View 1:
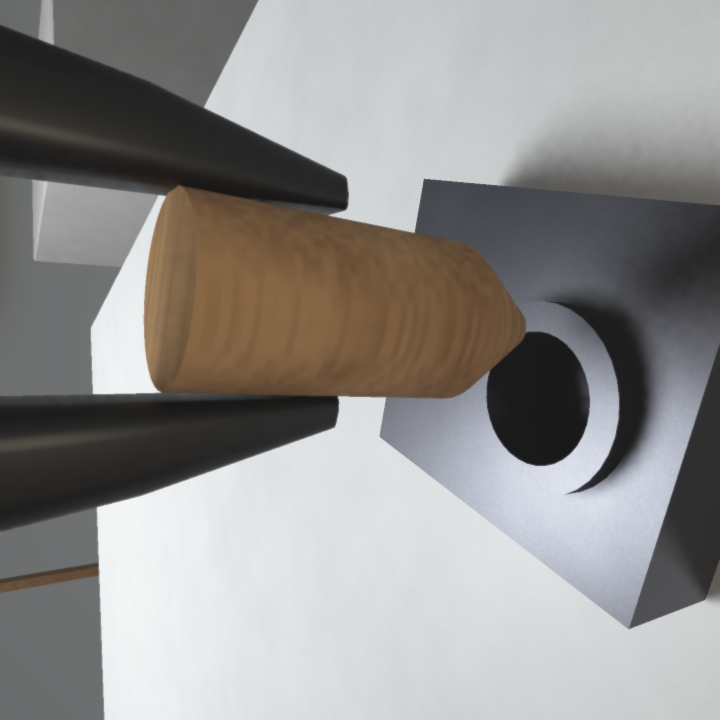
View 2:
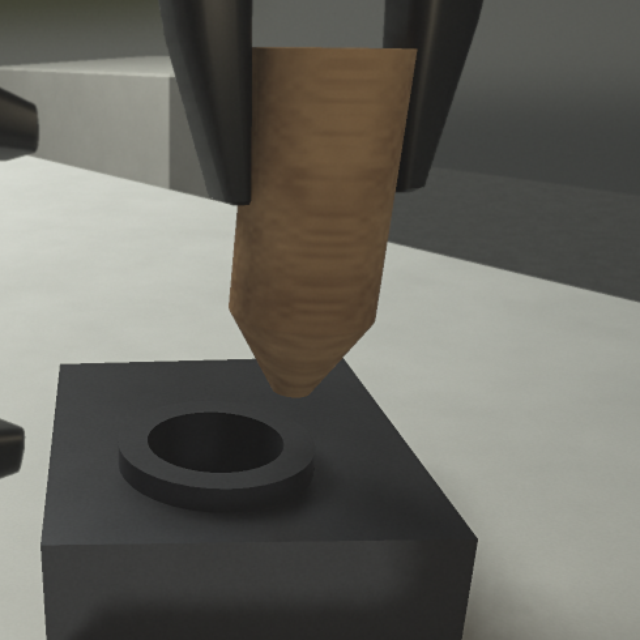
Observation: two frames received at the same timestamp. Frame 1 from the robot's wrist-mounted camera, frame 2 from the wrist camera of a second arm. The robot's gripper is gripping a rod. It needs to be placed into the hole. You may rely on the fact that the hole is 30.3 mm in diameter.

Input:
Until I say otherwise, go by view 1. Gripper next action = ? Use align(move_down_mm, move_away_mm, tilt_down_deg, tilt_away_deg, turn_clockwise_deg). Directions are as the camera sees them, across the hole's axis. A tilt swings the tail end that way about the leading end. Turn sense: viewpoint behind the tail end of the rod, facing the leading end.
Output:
align(15.3, 5.6, 3, 0, 0)
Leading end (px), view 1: (511, 327)
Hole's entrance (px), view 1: (533, 398)
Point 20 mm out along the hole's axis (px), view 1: (465, 402)
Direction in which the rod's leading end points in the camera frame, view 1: [0.85, 0.05, 0.52]
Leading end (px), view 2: (291, 390)
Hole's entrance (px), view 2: (214, 440)
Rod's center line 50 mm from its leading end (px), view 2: (319, 157)
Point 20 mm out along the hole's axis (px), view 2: (216, 357)
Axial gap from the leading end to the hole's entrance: 12 mm
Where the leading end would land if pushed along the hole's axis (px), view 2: (288, 439)
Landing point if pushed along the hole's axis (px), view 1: (551, 329)
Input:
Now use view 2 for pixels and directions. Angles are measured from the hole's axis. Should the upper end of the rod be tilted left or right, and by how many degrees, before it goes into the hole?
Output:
Left, 3 degrees
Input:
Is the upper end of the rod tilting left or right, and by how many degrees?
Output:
Right, 3 degrees
